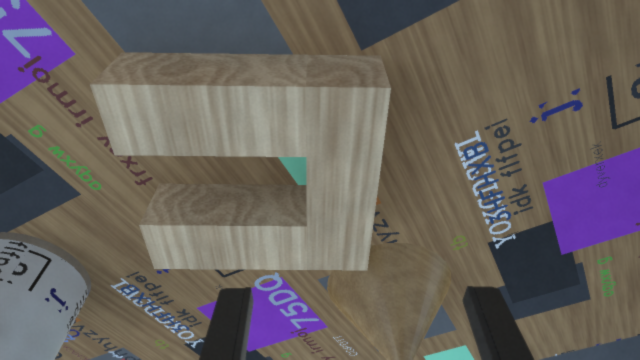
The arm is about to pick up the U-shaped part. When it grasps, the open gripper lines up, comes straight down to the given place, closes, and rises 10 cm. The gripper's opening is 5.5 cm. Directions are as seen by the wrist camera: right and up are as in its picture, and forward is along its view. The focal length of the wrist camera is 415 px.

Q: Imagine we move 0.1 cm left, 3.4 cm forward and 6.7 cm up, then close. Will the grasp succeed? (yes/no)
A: no

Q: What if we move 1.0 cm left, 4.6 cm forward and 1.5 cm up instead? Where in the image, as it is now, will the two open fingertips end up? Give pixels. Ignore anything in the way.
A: (246, 217) and (394, 217)

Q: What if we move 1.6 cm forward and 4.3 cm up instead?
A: (261, 134) and (445, 133)

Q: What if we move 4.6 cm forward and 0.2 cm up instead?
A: (272, 253) and (421, 253)

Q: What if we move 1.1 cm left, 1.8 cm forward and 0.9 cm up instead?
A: (227, 246) and (408, 245)

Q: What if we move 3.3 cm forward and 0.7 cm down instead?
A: (268, 287) and (430, 286)

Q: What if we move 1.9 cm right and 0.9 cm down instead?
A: (325, 328) and (536, 327)
